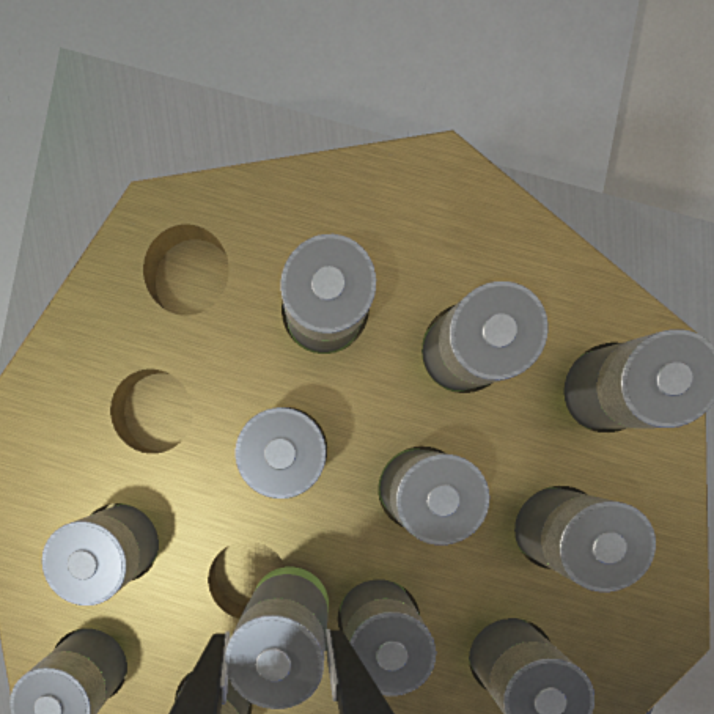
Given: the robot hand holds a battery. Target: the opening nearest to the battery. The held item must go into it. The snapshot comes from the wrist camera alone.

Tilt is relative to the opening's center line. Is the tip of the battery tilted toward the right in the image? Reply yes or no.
yes
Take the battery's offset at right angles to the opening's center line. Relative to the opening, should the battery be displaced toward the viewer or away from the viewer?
Toward the viewer
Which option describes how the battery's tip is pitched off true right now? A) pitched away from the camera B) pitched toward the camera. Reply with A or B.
B
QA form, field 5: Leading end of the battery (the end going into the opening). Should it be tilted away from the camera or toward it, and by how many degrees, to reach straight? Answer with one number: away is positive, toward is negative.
2°
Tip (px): [290, 603]
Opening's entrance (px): [248, 581]
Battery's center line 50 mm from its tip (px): [273, 663]
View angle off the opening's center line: 15 deg
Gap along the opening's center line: 7.4 mm
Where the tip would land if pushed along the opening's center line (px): [291, 597]
